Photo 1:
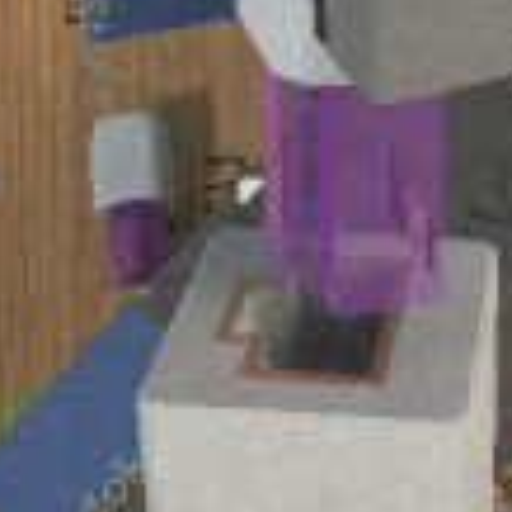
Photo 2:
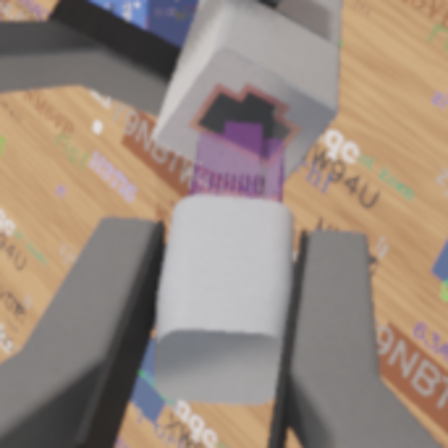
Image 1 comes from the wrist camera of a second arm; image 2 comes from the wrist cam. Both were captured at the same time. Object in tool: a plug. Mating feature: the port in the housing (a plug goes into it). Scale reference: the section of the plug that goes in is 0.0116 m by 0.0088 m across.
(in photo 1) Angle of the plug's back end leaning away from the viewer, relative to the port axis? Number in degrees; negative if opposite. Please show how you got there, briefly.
If it were straight, the plug would be seen about 58° from end-on
It's seen about 61° from end-on
Its back end leans 61 - 58 = 3° away from the viewer, so its leading end points toward the viewer
Answer: 3

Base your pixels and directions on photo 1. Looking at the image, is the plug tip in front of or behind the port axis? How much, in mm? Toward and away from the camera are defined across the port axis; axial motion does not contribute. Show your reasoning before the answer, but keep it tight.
Photo 1: leading end at (364, 265), port at (330, 315)
Photo 2: leading end at (240, 153), port at (244, 126)
Let g be the gap along the axis, d the offset away from photo 1's camera, and s the offset to the right in photo 1
s ≈ 2.2 mm
In photo 1 it looks 2.9 mm out along the axis: 0.83 g + 0.56 d - 0.01 s = 2.9
In photo 2 it looks 0.1 mm across the axis (right is positive): 0.98 d - 0.19 s = 0.1
Solving: g = 3.2 mm, d = 0.5 mm
Answer: behind, 0.5 mm

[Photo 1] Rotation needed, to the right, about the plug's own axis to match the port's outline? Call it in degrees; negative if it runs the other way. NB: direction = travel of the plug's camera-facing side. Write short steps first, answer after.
Across its leading end, its midline runs from (294, 276) to (432, 255)
Matched to the port, that would run from (294, 262) to (435, 269)
So it's rolled about 24° to the right
Answer: -24
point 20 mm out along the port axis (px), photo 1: (319, 17)
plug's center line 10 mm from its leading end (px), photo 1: (361, 115)
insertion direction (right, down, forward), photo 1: [-0.02, 0.90, 0.43]
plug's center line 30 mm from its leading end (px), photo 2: (222, 336)
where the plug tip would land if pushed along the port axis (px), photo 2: (243, 139)
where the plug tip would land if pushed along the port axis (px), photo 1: (365, 308)
